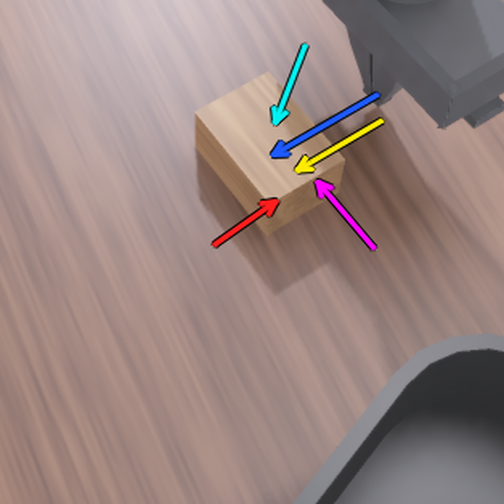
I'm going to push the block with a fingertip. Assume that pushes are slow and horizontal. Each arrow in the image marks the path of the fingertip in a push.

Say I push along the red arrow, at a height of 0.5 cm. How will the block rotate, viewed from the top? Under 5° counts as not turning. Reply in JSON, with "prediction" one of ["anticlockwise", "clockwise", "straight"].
{"prediction": "anticlockwise"}
